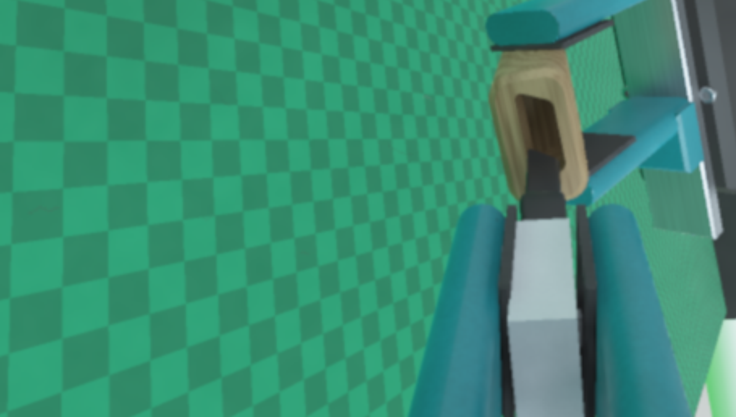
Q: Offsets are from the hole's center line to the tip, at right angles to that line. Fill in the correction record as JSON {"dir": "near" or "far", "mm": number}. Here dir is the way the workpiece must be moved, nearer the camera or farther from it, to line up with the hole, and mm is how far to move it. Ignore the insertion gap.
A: {"dir": "near", "mm": 10.2}
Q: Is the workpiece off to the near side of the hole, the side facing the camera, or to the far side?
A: far
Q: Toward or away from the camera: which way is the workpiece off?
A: Away from the camera
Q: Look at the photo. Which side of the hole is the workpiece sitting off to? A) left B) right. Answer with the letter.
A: B
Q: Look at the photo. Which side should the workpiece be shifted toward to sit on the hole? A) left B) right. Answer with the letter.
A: A
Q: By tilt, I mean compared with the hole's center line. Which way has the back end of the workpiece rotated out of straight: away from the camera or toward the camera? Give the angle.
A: Away from the camera, 2.0°
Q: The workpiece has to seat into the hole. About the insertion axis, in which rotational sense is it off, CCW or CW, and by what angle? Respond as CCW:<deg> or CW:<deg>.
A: CW:7.5
